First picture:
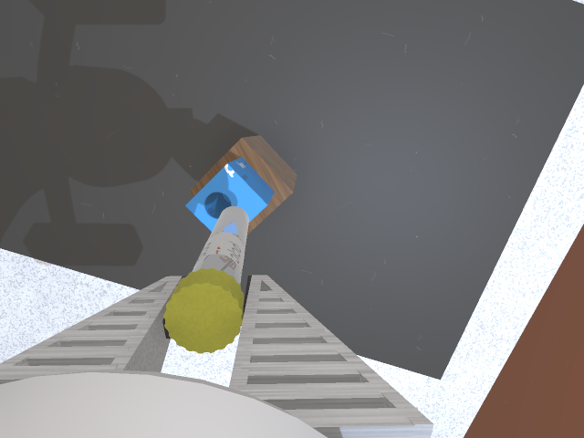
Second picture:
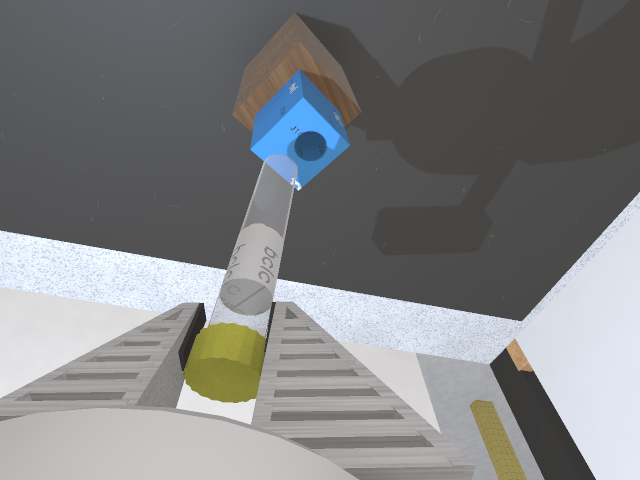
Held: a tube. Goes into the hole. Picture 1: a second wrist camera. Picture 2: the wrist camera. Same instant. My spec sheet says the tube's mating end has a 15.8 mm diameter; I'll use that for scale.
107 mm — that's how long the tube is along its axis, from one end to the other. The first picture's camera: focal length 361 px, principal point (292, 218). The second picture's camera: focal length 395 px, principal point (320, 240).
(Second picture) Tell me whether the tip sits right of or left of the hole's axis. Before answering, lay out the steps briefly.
Tip at (280, 168), hole at (310, 147)
Gap along the axis ≈ 26.6 mm
Pushed straight in, it lands at (280, 144)
Its miss has a component of 30.2 px left
Scale that way ≈ 1.96 px/mm
Offset = 30.2 / 1.96 = 15.4 mm
So: left
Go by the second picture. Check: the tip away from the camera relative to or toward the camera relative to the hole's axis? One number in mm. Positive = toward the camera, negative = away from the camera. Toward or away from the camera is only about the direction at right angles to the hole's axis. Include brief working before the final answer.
The second picture: tip at (280, 168), hole at (310, 147)
The first picture: tip at (234, 220), hole at (217, 205)
Let g be the gap along the axis, d the offset away from the second picture's camera, and s the offset to the right in the second picture
s ≈ -15.4 mm
In the second picture it looks 7.6 mm out along the axis: 0.42 g + 0.9 d + 0.08 s = 7.6
In the first picture it looks -1.6 mm out along the axis: 0.31 g - 0.59 d + 0.74 s = -1.6
Solving: g = 26.6 mm, d = -2.6 mm
So: 2.6
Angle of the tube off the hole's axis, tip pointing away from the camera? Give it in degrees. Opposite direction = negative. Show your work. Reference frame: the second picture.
Tip at (280, 168)
50 mm back along its center line: (262, 236)
If it were straight, that would be at (279, 235)
The difference has a component of 0.8 px away from the camera
At about 2.25 px/mm, that's 0.8 / 2.25 = 0.4 mm
Its tail end leans asin(0.4 / 50) = 0° that way
So: 0
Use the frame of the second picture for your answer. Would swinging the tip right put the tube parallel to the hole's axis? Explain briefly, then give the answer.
Tip at (280, 168)
50 mm back along its center line: (262, 236)
If it were straight, that would be at (279, 235)
The difference has a component of 17.5 px left
At about 2.83 px/mm, that's 17.5 / 2.83 = 6.2 mm
Its tail end leans asin(6.2 / 50) = 7° that way, so its tip points right
So: no
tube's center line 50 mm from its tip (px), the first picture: (225, 248)
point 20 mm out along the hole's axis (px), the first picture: (209, 213)
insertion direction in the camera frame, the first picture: [0.04, -0.24, 0.97]
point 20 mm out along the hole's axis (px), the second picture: (313, 165)
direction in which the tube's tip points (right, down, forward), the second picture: [0.05, -0.62, 0.78]
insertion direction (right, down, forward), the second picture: [-0.08, -0.61, 0.79]
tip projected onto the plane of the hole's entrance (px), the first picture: (242, 209)
